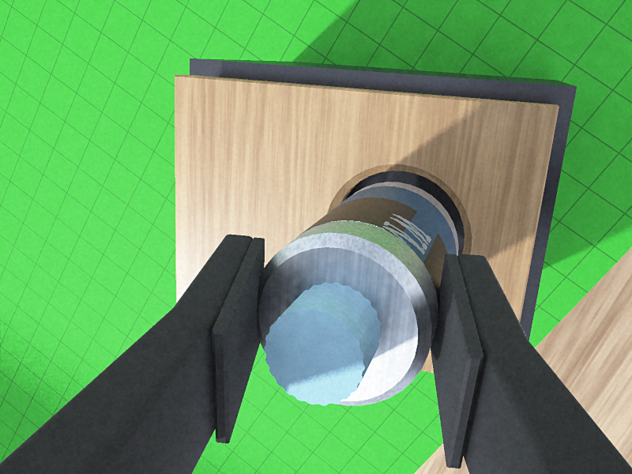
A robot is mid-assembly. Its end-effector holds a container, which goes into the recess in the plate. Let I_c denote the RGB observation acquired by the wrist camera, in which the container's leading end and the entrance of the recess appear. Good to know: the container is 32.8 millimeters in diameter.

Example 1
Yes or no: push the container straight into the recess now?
Yes. It's lined up and straight, so slide it straight in.
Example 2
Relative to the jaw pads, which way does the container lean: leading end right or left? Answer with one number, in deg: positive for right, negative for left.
13
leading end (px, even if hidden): [393, 243]
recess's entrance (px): [395, 238]
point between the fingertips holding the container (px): [350, 293]
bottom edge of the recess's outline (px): [392, 300]
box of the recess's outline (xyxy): [331, 172, 463, 300]
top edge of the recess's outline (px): [397, 172]
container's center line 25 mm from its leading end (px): [371, 274]
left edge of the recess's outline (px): [331, 232]
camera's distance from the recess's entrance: 15.7 cm
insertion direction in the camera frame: [0.32, -0.26, 0.91]
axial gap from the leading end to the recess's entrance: 5.0 mm
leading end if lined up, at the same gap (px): [391, 243]
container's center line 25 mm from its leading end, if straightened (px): [371, 274]
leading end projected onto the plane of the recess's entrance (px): [397, 238]
